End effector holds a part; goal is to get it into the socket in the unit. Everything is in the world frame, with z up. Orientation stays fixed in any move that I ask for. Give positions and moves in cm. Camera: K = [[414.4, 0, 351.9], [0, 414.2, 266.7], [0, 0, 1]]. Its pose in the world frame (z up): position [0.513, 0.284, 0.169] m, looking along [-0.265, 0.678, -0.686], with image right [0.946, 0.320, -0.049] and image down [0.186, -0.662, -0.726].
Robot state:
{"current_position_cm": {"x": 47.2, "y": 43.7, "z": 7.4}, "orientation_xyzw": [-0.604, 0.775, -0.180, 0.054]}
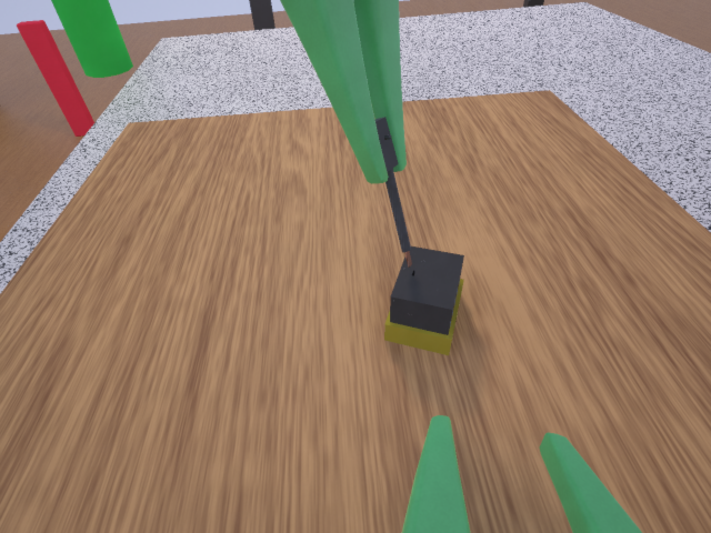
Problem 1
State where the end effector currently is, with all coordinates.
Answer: {"x": 47.2, "y": 43.7, "z": 7.4}
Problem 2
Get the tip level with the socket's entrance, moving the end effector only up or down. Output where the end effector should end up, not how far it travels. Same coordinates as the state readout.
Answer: {"x": 47.2, "y": 43.7, "z": 7.1}
